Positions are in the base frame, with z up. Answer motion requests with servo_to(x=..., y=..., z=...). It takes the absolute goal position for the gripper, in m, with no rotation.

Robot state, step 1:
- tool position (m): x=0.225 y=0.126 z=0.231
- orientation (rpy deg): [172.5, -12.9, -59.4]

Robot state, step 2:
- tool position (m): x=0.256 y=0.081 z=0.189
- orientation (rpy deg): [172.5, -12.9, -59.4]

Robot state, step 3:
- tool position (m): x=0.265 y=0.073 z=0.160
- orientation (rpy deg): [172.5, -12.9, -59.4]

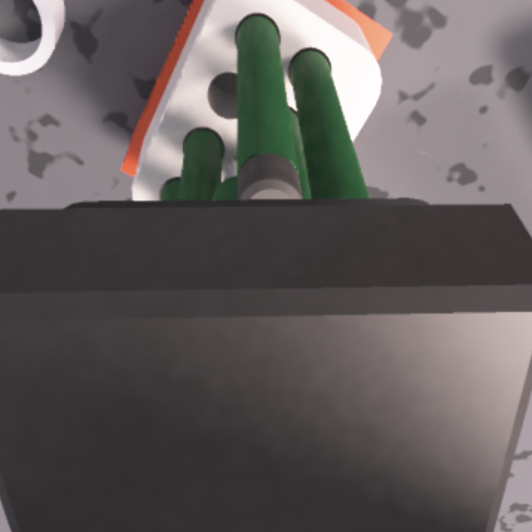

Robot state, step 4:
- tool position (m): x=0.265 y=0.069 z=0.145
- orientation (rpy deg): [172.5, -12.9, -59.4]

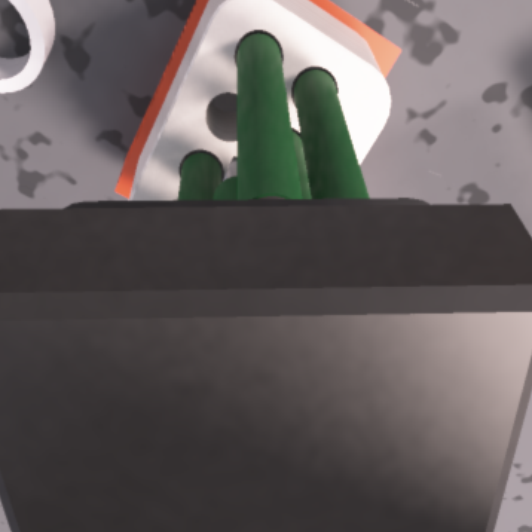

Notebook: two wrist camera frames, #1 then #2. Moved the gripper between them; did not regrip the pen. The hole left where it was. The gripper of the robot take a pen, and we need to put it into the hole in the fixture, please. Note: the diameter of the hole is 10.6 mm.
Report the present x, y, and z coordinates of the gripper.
x=0.265 y=0.069 z=0.145
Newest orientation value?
[172.5, -12.9, -59.4]
